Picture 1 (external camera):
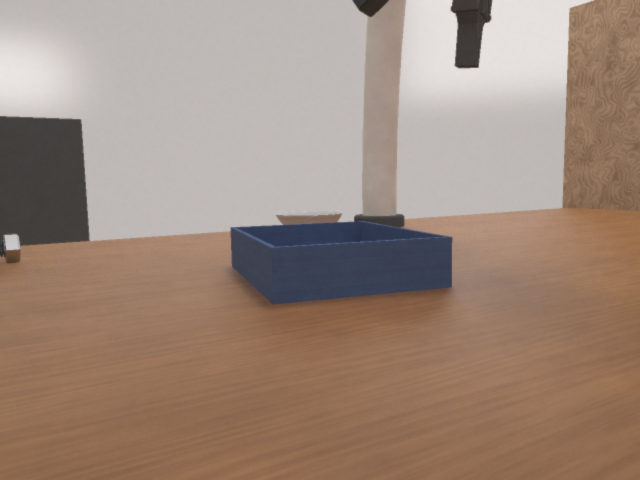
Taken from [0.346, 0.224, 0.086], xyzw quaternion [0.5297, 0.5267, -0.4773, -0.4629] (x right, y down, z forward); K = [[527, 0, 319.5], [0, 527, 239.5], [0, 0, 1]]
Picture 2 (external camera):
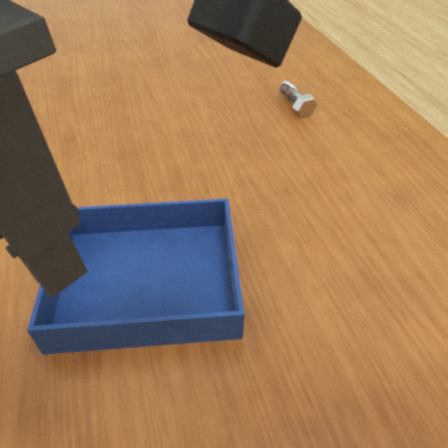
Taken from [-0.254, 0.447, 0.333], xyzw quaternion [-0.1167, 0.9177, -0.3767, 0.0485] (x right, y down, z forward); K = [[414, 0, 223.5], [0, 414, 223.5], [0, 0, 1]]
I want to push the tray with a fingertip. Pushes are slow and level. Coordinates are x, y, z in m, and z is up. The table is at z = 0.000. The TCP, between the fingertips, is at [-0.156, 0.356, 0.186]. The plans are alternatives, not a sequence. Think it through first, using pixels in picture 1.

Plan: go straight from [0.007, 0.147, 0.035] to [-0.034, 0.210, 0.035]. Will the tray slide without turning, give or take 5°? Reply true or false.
Center of mass: [327, 261]
Path: [209, 260] to [307, 250]
Looking along the push, its line passes 0.063 m right of the center of mass.
Pushing on the right turns it counterclockwise.
Answer: false

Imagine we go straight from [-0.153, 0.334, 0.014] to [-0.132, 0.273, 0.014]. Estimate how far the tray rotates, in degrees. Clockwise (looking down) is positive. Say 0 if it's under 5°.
Center of mass: [327, 261]
Path: [442, 253] to [379, 257]
Looking along the push, its line passes 0.003 m left of the center of mass.
That leaves almost no lever to turn it.
Answer: 0

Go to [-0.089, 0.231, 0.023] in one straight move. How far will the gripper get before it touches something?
Path of the gripper's tip: [466, 66] to [334, 255]
Height above the table: 0.186 m to 0.023 m
Nothing is in the way.
Answer: All the way

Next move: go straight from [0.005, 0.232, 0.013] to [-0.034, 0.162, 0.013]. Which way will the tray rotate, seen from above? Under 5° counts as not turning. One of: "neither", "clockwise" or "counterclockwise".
Center of mass: [327, 261]
Path: [338, 290] to [242, 280]
Looking along the push, its line passes 0.104 m left of the center of mass.
Pushing on the left turns it clockwise.
Answer: clockwise

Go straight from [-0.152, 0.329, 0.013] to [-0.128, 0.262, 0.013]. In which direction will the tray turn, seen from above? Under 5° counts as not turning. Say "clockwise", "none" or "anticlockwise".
Center of mass: [327, 261]
Path: [436, 254] to [368, 259]
Looking along the push, its line passes 0.002 m left of the center of mass.
That leaves almost no lever to turn it.
Answer: none

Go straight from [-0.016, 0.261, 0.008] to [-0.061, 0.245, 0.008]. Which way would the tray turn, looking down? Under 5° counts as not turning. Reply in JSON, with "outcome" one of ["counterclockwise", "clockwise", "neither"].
Center of mass: [327, 261]
Path: [379, 290] to [353, 278]
The line of the push goes through the center of mass.
That leaves almost no lever to turn it.
Answer: {"outcome": "neither"}
